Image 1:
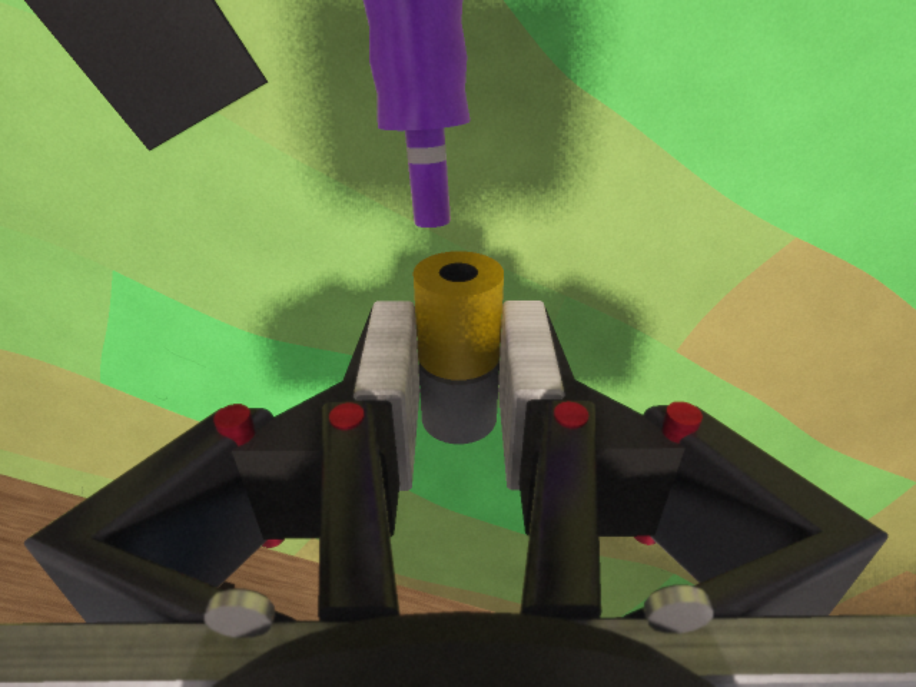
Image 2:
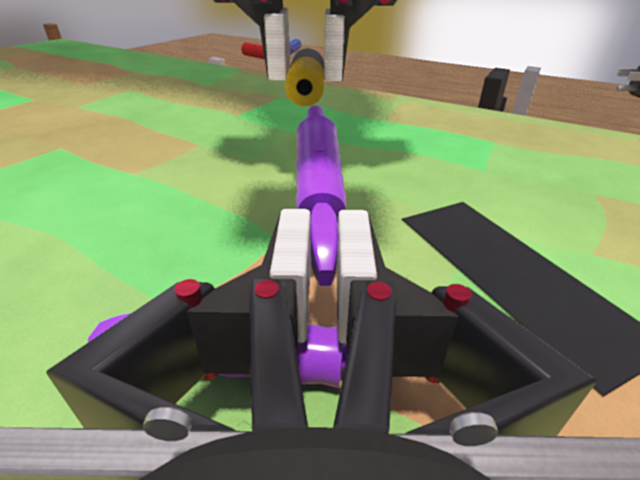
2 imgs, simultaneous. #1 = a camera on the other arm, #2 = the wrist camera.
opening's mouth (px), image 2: (304, 87)
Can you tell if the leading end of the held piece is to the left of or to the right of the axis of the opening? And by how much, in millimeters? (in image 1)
left, 4.5 mm
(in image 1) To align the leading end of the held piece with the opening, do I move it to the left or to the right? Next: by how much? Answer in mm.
right, 4.5 mm
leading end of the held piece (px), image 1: (432, 222)
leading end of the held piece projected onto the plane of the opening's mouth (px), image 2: (315, 107)
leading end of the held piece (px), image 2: (315, 112)
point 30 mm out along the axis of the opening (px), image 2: (300, 112)
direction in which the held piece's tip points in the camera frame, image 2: [-0.05, -0.70, 0.71]
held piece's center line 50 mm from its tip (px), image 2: (320, 189)
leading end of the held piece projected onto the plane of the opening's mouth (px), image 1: (433, 250)
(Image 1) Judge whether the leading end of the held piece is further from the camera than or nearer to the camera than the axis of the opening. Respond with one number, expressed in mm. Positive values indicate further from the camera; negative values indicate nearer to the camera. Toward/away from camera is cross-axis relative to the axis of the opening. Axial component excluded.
8.5
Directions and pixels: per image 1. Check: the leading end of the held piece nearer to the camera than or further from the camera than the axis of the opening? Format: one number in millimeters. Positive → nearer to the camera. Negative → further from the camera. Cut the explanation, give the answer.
-8.5
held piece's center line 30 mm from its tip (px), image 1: (416, 35)
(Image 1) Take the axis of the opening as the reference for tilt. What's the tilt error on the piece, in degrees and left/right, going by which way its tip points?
3.1° right
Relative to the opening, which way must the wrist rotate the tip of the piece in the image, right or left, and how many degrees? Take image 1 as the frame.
Left, 3.1 degrees
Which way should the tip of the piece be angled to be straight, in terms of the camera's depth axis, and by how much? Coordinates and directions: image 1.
Away from the camera, 8.6°
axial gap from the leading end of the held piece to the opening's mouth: 5.6 mm
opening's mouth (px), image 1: (458, 272)
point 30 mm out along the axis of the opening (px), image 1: (457, 89)
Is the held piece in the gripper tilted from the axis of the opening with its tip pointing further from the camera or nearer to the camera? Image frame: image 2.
nearer
